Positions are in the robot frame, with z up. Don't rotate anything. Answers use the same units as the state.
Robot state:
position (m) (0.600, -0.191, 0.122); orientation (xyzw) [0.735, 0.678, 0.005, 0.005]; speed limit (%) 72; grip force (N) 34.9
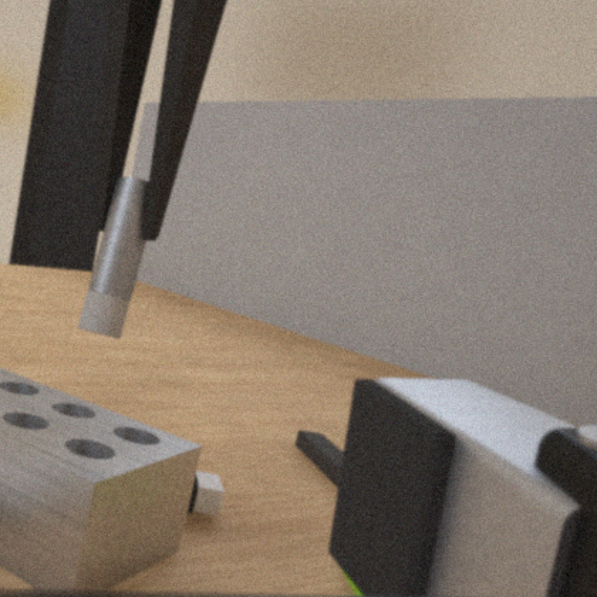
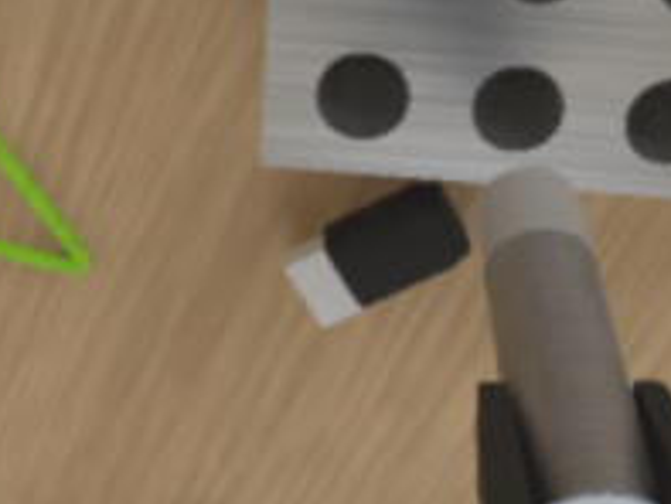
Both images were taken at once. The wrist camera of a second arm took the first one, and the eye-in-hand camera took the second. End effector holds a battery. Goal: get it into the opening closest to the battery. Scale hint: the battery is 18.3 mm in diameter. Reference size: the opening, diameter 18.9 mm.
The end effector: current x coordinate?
0.600
